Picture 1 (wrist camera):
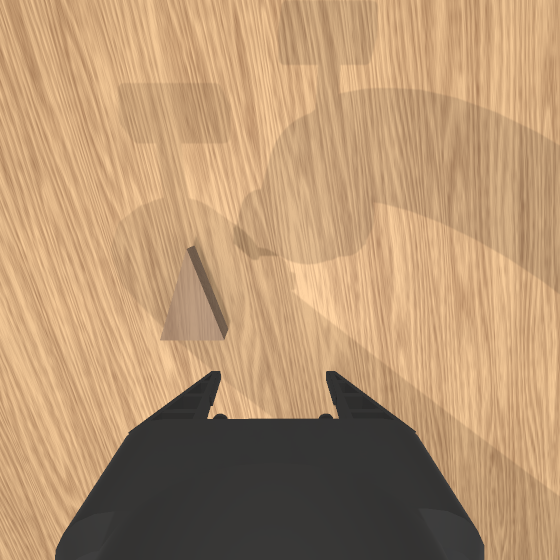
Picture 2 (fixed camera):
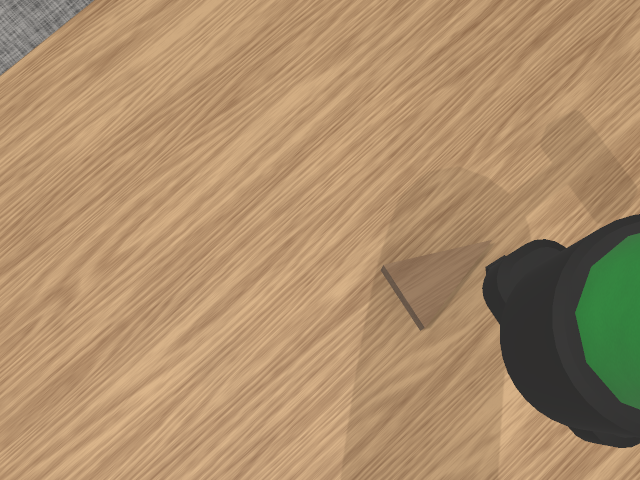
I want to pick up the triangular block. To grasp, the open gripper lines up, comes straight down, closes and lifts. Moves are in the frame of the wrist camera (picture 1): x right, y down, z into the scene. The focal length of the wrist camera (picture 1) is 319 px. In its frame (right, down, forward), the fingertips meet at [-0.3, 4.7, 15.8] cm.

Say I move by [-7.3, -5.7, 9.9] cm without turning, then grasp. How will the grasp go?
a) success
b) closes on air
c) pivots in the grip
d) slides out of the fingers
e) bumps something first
a

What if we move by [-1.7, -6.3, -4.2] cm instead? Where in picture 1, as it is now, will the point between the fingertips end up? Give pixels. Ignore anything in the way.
[225, 237]

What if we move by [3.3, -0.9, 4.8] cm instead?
[325, 338]

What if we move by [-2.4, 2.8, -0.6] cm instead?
[223, 436]

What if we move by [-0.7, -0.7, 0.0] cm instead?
[258, 361]

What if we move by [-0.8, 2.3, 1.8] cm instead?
[259, 407]

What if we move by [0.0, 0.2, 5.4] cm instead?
[275, 353]

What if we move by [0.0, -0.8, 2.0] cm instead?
[274, 350]

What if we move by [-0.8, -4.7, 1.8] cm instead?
[259, 280]
